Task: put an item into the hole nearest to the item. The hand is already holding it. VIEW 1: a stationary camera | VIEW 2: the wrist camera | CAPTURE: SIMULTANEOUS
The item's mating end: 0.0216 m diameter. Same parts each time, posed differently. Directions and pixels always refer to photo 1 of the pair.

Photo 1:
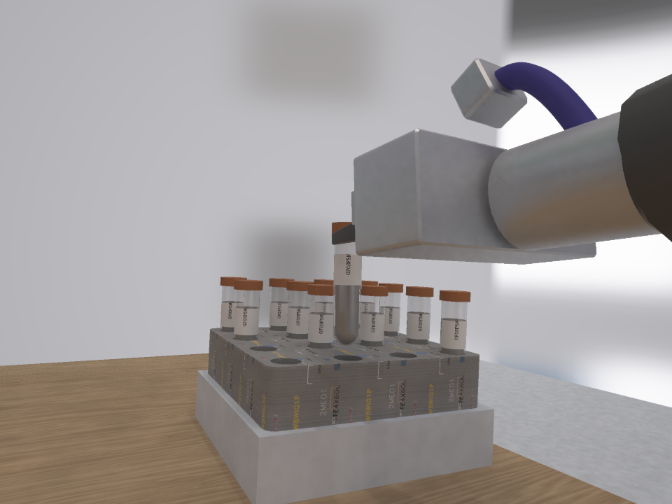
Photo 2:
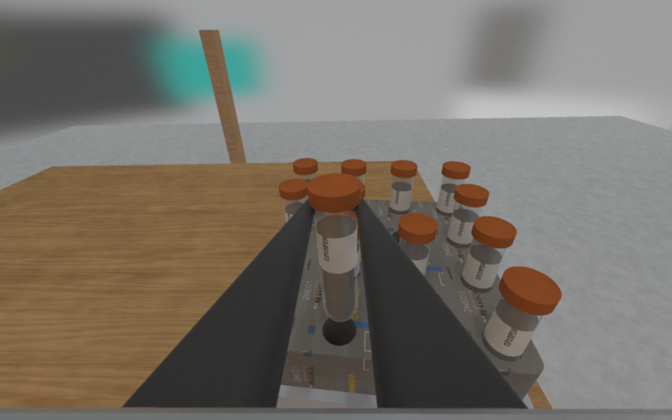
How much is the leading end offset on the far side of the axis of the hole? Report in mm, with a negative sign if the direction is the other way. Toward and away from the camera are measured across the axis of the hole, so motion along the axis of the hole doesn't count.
5
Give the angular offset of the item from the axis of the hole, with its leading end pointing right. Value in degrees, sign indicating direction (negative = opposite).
2

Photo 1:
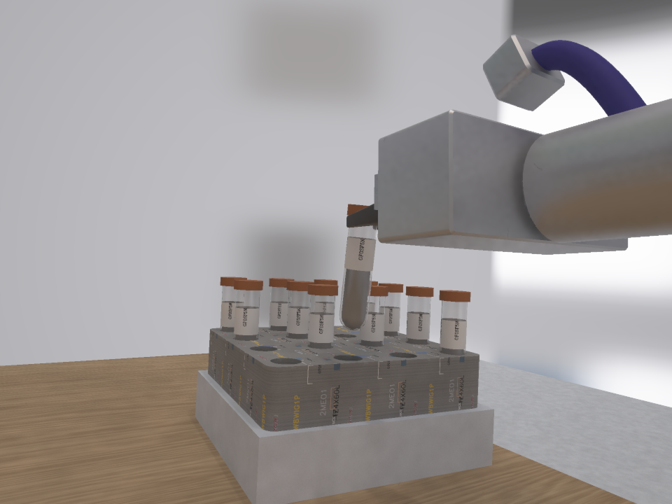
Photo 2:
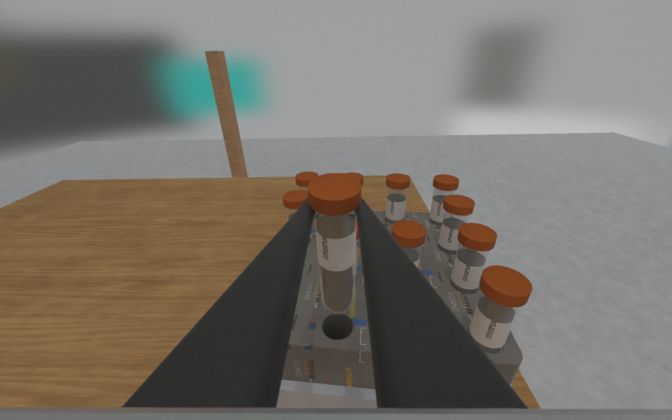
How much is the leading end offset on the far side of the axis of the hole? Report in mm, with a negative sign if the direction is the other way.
-1
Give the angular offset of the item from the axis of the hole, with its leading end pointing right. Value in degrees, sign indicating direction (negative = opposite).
-3

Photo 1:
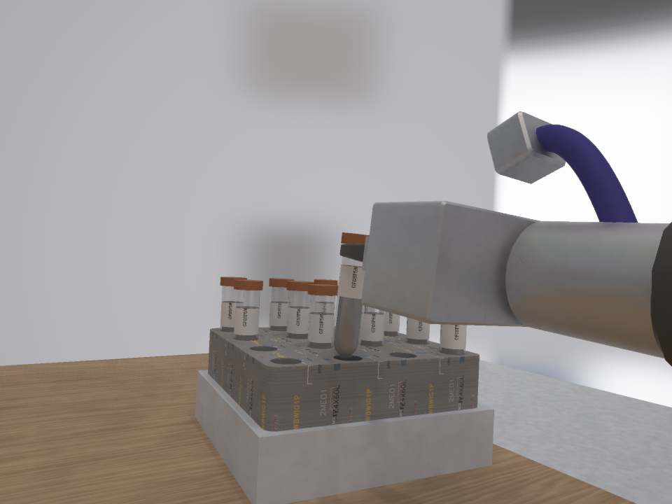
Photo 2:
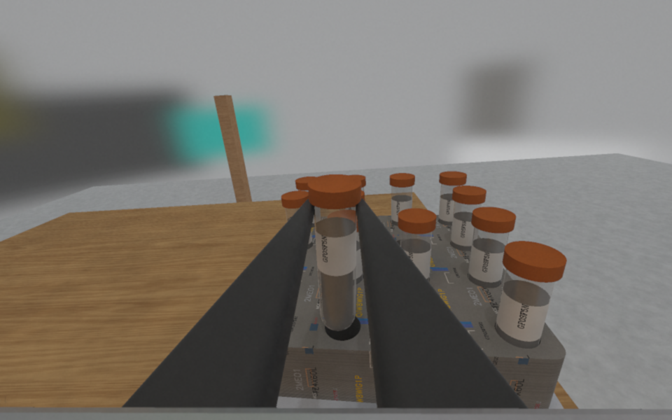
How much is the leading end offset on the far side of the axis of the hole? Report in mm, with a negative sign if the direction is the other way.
-1
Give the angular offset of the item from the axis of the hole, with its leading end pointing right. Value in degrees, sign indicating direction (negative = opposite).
-4

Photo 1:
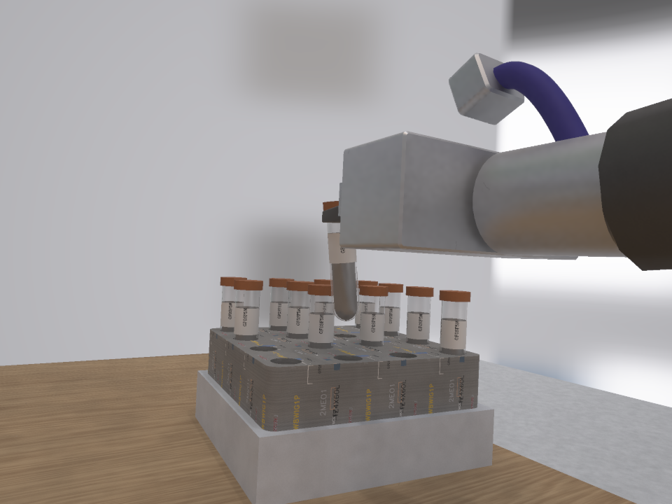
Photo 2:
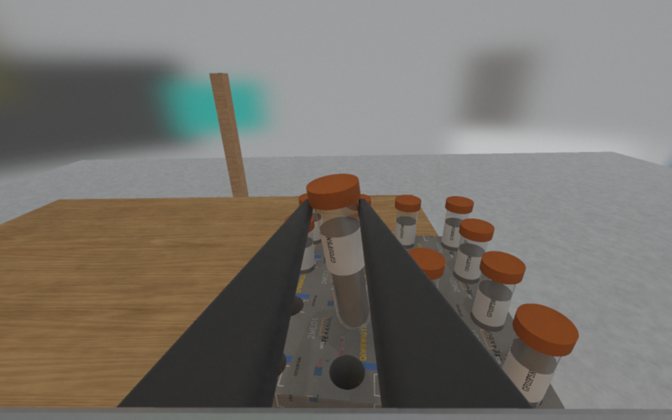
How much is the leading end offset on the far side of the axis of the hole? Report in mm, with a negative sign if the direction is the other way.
15
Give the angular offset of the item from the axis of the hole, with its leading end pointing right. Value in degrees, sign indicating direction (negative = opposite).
6
